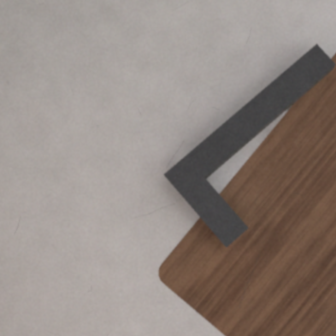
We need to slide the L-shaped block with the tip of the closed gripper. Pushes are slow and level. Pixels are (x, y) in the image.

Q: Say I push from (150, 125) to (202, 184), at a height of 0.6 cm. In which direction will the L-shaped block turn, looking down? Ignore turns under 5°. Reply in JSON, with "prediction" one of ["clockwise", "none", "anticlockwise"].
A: {"prediction": "anticlockwise"}
